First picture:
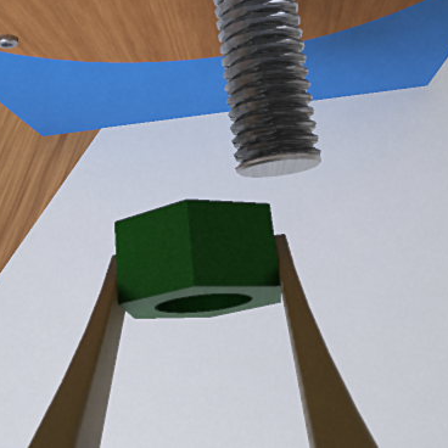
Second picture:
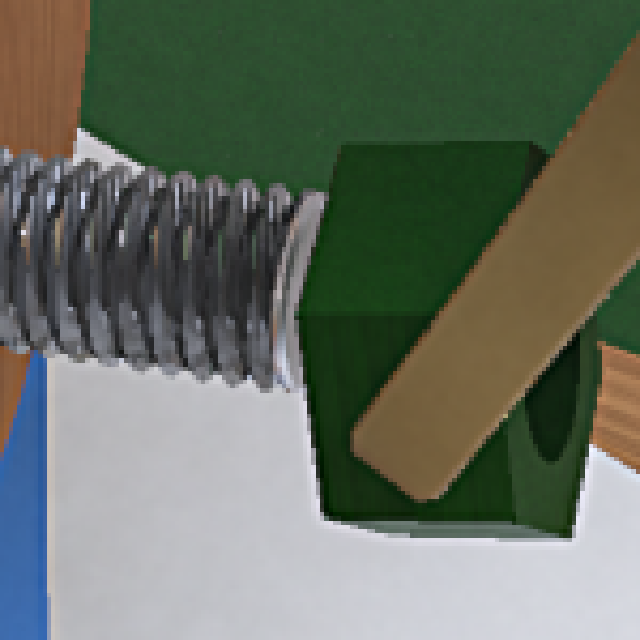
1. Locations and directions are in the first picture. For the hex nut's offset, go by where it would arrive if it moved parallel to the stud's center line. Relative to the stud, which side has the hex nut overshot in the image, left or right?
Left
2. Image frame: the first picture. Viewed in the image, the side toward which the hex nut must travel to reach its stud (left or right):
Right
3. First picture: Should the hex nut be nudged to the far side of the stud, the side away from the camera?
Yes
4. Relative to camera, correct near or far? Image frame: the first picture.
Far
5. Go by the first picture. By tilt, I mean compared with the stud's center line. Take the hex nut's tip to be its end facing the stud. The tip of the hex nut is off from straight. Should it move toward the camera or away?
toward
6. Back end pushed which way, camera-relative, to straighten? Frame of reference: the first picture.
Away from the camera.
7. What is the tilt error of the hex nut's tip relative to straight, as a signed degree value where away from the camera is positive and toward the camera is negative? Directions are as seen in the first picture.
+9°
